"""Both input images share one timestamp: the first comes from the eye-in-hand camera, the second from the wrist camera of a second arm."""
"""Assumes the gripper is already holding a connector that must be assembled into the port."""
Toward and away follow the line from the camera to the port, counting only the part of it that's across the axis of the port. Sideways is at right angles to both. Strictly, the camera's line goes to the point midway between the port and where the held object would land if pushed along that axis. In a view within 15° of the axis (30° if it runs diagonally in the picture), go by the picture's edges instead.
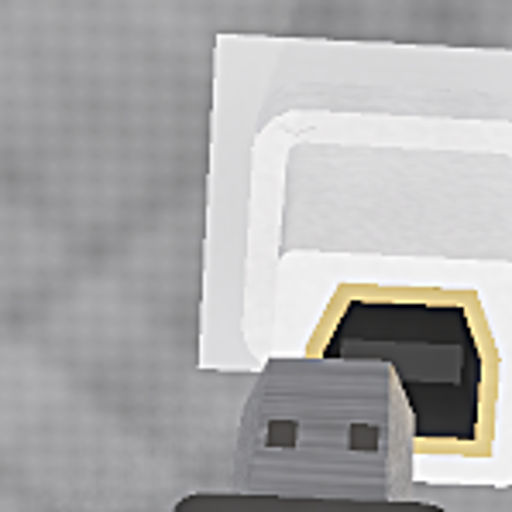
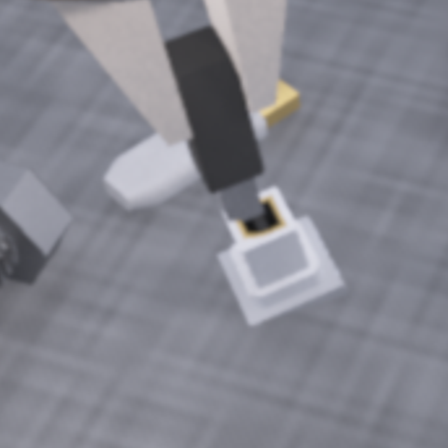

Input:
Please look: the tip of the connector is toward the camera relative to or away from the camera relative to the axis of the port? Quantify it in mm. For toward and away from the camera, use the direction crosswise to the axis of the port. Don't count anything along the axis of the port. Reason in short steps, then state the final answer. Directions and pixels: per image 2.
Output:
Image 2: tip at [240, 207], port at [259, 219]
Image 1: tip at [328, 423], port at [401, 369]
Let g be the gap along the axis, d the offset away from image 2's camera, and s the offset to the right in image 2
s ≈ -2.6 mm
In image 2 it looks 3.6 mm out along the axis: 0.69 g + 0.72 d = 3.6
In image 1 it looks -3.5 mm across the axis (right is positive): 0.99 d - 0.16 s = -3.5
Solving: g = 9.3 mm, d = -4.0 mm
So: toward, 4.0 mm
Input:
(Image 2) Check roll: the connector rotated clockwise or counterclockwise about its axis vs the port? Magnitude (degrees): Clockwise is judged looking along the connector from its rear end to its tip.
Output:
counterclockwise, 2°
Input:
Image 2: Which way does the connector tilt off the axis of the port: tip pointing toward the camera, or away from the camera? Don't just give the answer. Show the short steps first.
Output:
Tip at [240, 207]
30 mm back along its center line: [209, 101]
If it were straight, that would be at [197, 101]
The difference has a component of 4.0 px toward the camera
At about 3.67 px/mm, that's 4.0 / 3.67 = 1.1 mm
Its rear end leans asin(1.1 / 30) = 2° that way, so its tip points away from the camera
So: away
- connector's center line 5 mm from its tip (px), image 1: [322, 497]
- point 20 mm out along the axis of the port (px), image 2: [233, 153]
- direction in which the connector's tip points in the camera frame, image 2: [0.06, 0.52, 0.85]
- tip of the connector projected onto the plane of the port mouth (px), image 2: [253, 236]
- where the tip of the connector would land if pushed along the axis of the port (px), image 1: [330, 317]
